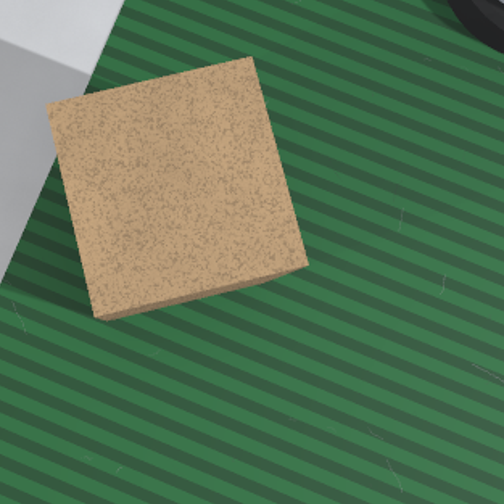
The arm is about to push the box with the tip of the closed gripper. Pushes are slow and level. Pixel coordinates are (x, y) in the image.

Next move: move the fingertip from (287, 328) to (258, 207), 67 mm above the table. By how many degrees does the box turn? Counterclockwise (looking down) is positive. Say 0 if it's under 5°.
35
